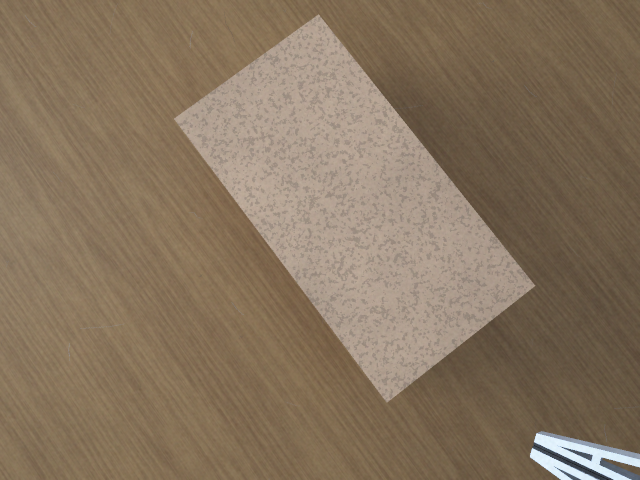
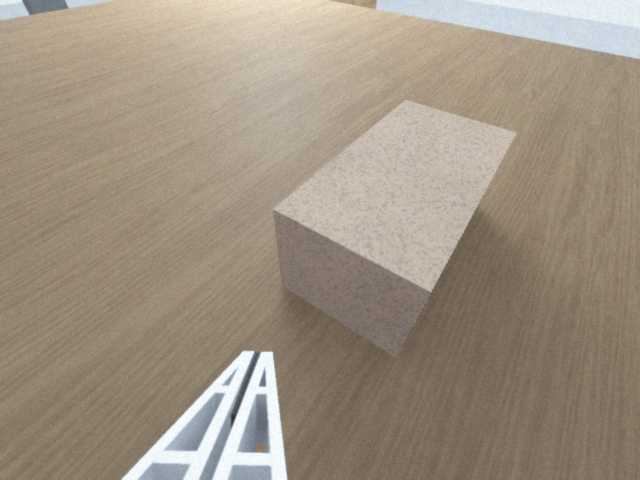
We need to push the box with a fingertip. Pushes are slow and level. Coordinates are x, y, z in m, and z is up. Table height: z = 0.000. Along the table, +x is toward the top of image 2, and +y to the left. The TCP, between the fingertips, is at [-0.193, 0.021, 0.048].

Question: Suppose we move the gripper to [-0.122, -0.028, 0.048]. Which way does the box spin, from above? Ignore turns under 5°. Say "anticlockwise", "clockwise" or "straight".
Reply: straight

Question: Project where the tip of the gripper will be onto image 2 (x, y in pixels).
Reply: [377, 223]

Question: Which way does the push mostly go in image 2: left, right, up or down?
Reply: up

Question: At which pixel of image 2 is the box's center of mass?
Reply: [401, 207]

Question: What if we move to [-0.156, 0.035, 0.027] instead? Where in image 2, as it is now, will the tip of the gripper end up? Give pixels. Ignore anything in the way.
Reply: [244, 304]

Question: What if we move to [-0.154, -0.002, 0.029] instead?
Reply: [323, 300]

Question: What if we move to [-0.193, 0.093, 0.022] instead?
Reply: [83, 390]
